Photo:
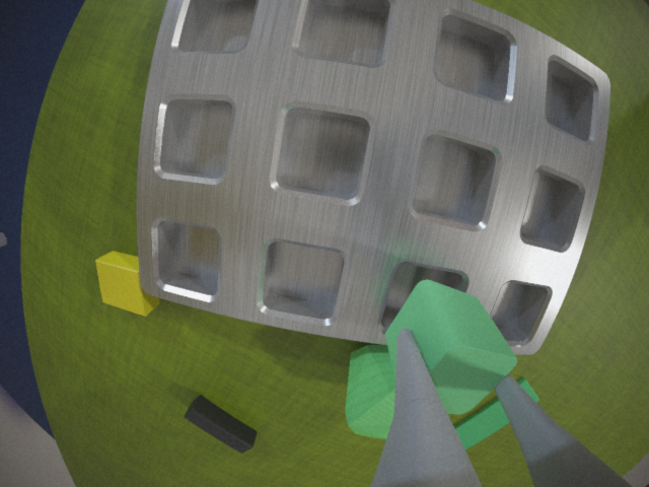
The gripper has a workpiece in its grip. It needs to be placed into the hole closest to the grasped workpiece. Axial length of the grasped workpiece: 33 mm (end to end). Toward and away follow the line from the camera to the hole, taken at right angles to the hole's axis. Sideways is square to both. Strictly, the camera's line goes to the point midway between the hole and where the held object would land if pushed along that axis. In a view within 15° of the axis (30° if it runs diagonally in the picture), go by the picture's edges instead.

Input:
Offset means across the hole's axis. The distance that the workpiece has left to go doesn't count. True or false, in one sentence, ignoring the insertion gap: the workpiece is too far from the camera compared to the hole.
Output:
True, it is too far from the camera.
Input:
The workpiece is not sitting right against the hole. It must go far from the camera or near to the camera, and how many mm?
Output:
Near to the camera, by 1 mm.
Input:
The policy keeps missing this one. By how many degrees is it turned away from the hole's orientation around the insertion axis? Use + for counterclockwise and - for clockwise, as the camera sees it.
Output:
-12°
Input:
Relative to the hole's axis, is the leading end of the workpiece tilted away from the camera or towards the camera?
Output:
towards
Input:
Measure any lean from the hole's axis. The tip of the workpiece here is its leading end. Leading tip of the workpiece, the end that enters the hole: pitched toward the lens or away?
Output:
Toward the lens
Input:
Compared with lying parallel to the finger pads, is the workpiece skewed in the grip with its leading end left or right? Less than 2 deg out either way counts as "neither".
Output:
left
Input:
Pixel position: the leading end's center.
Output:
[433, 319]
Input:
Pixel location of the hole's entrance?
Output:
[423, 304]
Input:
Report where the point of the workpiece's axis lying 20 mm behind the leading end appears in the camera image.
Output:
[448, 355]
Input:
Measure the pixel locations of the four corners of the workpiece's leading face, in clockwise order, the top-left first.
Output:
[421, 276], [482, 298], [441, 352], [381, 337]
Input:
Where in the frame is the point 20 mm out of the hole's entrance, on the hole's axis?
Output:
[436, 330]
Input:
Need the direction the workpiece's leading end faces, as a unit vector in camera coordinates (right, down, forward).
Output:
[0.01, -0.43, 0.90]
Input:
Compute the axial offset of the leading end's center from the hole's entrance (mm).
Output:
10
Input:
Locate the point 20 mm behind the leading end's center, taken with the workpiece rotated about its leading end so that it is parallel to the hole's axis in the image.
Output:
[448, 349]
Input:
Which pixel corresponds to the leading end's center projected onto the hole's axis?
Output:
[430, 317]
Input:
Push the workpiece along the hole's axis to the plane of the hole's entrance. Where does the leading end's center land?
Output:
[426, 306]
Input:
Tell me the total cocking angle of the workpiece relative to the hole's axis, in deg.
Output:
8
